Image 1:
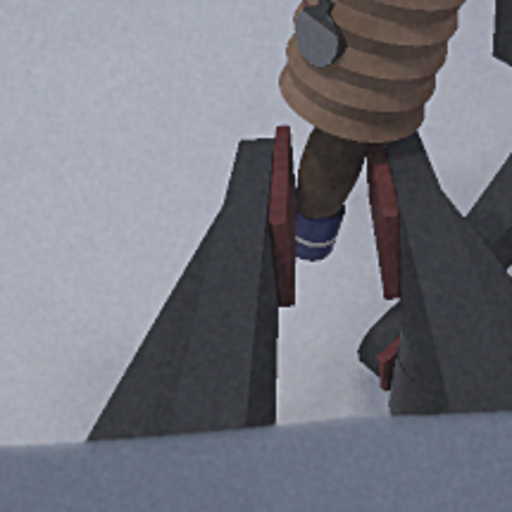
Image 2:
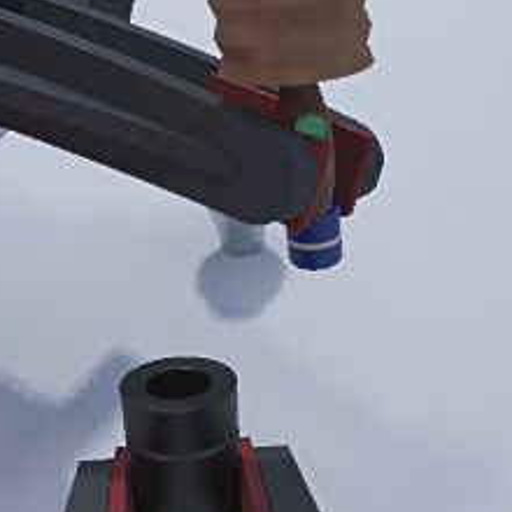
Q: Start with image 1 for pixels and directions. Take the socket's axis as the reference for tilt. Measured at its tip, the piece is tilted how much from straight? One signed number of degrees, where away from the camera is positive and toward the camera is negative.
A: -3°

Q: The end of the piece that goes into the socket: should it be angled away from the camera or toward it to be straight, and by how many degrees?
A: Away from the camera, 3°

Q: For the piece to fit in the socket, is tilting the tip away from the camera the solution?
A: Yes

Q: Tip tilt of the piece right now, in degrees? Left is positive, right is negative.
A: +10°

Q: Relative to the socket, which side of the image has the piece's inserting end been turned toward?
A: Left

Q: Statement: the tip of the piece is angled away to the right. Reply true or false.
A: false

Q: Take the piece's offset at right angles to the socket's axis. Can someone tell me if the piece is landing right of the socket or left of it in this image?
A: It's landing left of it.

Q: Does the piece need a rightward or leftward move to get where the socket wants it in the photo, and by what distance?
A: Rightward, 23.8 mm

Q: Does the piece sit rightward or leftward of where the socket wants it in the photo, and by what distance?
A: Leftward, 23.8 mm

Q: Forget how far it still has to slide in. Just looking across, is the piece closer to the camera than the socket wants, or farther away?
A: farther away
